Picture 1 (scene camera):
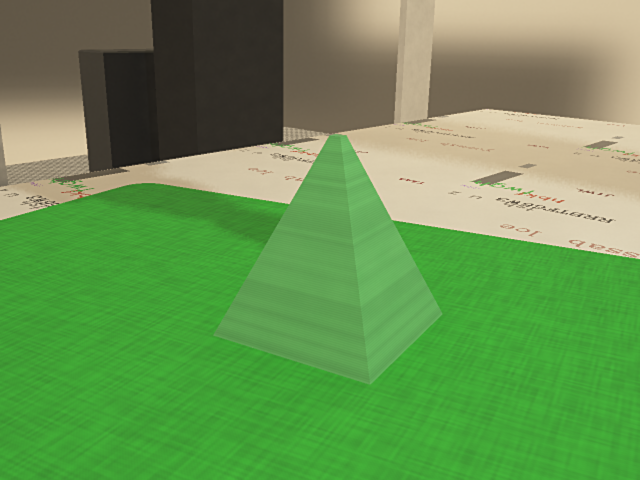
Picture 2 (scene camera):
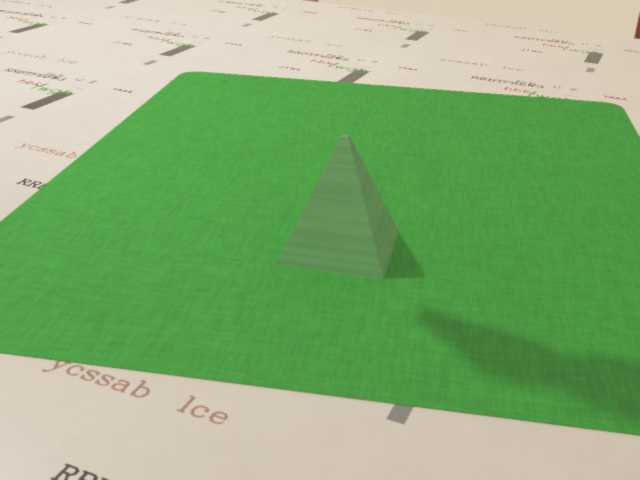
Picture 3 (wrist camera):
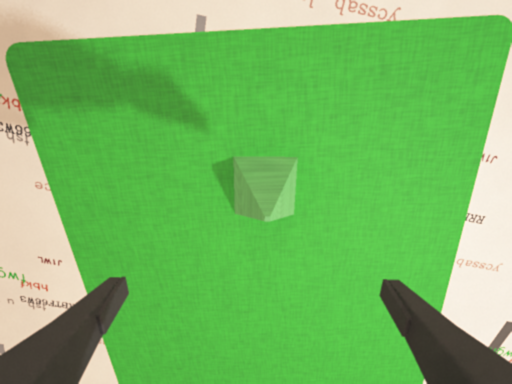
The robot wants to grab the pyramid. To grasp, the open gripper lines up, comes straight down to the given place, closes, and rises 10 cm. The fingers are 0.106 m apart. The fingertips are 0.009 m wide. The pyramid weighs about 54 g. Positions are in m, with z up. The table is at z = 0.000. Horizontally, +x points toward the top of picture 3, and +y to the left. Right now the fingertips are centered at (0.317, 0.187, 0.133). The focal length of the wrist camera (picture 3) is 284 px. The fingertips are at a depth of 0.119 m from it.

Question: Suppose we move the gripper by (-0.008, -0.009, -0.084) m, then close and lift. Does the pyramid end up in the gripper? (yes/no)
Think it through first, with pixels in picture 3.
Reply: Open fingertips: (192, 212) and (342, 214)
Their height above the table: 0.049 m
Way in: clear.
The fingers overlap it by 0.011 m from their tips.
Width at the pads: 0.011 m
Once gripped, the pads press on it about 20° from head-on.
Weight: about 54 g
Center of mass: (265, 193), 0.001 m horizontally from the middle of where it's gripped
The pads can hold that.
Answer: yes

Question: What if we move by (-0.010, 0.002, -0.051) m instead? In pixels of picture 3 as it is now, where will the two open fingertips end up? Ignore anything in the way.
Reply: (163, 239) and (341, 241)

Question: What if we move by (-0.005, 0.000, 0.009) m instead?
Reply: (120, 309) and (387, 312)

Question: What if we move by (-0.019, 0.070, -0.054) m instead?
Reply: (56, 249) and (228, 251)

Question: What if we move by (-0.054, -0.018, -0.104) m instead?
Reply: (213, 251) and (341, 252)

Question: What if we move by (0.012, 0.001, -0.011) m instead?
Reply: (132, 245) and (374, 248)

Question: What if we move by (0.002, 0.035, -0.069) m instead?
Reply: (118, 208) and (283, 210)
